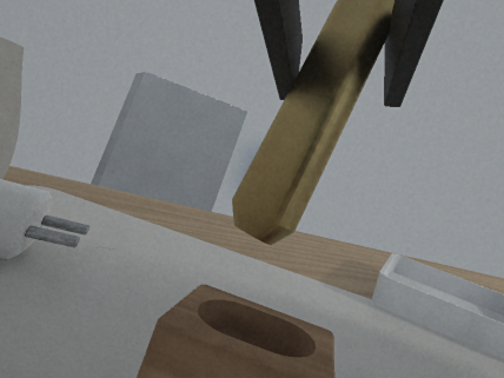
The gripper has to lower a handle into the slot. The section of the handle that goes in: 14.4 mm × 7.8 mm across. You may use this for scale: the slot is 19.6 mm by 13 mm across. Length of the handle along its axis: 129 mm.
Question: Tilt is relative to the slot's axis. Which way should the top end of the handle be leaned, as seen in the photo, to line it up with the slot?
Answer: Left
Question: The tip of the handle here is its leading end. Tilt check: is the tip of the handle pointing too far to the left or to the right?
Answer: left
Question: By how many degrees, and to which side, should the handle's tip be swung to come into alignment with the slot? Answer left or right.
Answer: 8.0 degrees, right
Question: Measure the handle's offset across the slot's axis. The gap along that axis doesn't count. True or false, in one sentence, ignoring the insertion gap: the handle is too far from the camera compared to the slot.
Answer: True, it is too far from the camera.
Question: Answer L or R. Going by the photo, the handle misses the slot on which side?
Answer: L
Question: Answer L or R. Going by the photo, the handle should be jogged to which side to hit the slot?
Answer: R
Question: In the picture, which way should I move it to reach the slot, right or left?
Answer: right
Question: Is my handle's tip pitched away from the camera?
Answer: No.
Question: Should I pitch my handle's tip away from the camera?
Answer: Yes.
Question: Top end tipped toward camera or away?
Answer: away
